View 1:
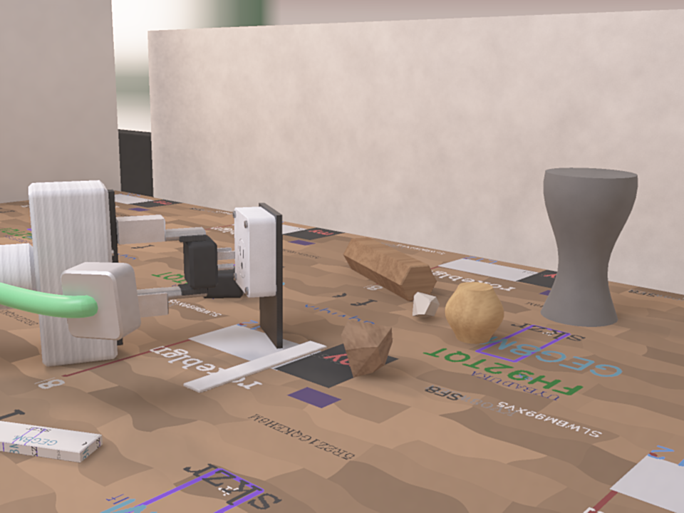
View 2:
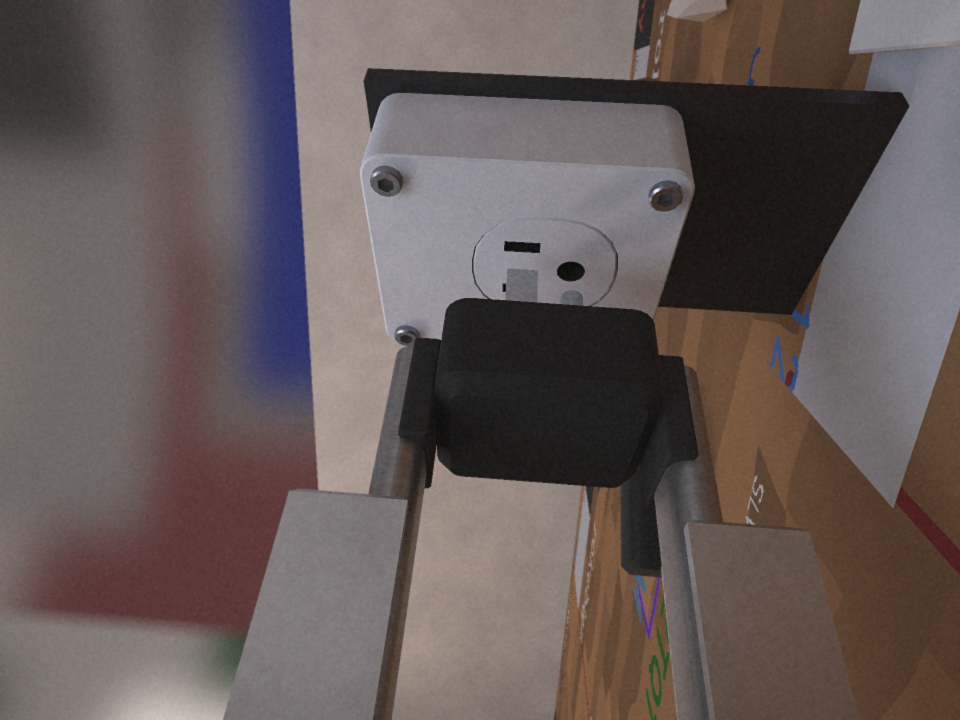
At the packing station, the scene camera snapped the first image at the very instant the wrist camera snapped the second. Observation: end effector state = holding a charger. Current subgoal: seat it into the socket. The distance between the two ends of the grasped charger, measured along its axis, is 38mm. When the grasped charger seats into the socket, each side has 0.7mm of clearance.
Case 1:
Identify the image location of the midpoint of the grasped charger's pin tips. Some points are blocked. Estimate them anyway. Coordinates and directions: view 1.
(233, 259)

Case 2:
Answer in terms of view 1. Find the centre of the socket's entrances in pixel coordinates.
(241, 258)

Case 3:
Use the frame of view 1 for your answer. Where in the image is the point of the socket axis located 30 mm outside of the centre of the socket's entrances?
(205, 260)

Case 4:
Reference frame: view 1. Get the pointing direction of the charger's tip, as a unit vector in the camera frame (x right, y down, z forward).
[0.93, -0.08, 0.35]

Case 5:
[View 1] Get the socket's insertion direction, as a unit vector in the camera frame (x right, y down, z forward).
[0.95, -0.06, 0.31]

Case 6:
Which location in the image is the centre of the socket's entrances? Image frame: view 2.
(543, 270)

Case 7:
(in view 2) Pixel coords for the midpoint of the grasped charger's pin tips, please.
(544, 294)

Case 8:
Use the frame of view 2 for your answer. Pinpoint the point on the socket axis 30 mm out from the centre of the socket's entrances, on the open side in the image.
(540, 380)

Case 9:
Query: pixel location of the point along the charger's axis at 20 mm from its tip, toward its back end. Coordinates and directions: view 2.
(543, 366)

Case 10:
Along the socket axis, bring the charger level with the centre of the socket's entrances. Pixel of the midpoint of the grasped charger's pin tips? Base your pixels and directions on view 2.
(544, 271)

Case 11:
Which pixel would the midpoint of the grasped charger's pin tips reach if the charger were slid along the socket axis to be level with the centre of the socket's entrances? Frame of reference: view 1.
(241, 258)

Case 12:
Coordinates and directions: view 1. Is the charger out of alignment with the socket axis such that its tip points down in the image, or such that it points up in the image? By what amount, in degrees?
1° up

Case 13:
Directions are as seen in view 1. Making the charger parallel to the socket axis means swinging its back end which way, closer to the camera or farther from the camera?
Farther

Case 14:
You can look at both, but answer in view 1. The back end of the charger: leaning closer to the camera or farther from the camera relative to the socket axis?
Closer

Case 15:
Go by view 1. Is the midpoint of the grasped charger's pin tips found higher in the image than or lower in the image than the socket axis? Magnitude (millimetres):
0 mm

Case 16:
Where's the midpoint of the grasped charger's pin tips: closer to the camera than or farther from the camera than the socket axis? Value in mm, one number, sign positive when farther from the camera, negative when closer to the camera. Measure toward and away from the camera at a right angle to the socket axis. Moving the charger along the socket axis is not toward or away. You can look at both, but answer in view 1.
0

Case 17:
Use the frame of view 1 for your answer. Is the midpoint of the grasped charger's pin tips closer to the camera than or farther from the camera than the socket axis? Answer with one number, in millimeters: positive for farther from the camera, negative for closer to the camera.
0
